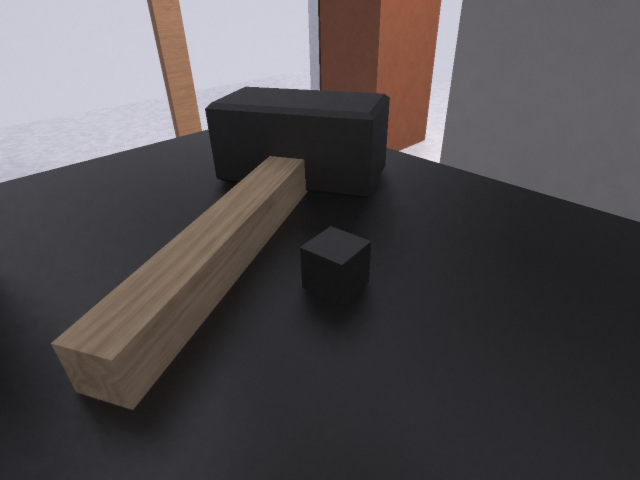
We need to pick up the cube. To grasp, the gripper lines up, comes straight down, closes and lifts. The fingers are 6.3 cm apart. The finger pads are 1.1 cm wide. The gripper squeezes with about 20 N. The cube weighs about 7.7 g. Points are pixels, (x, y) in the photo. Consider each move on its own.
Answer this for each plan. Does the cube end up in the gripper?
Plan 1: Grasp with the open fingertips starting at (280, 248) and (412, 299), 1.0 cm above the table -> Yes
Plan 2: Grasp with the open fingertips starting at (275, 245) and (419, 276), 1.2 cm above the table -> Yes
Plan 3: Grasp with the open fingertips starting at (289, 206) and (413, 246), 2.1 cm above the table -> No
